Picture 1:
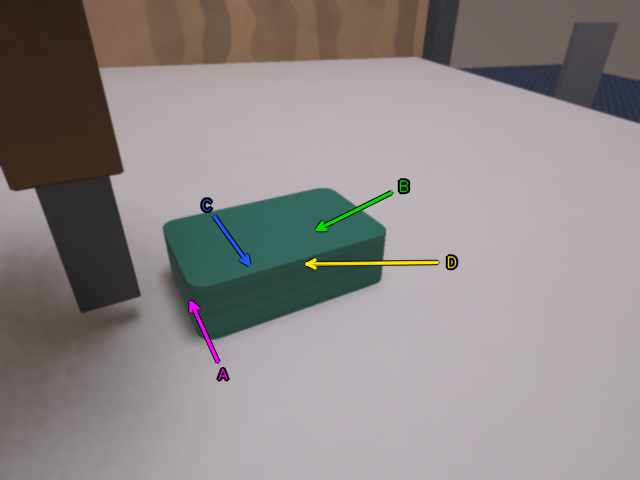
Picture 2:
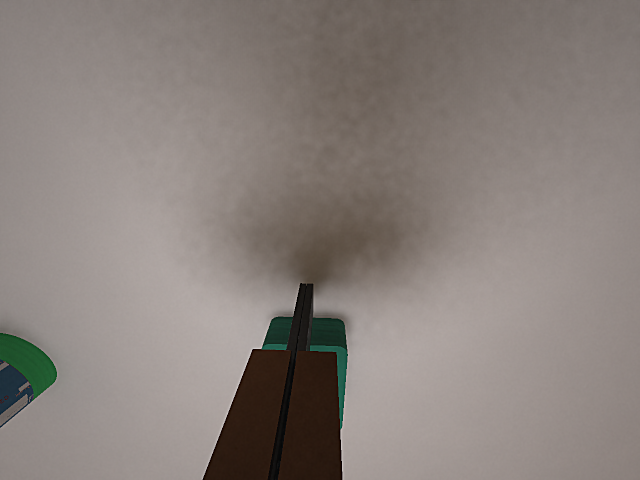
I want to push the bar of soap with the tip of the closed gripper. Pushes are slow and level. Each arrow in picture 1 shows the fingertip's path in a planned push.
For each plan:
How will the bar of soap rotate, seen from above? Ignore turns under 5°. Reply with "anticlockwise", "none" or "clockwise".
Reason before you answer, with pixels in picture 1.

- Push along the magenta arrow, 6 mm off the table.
Center of mass: (275, 251)
Path: (217, 361) to (191, 302)
Looking along the push, its line passes 37 mm left of the center of mass.
Pushing on the left turns it clockwise.
Answer: clockwise
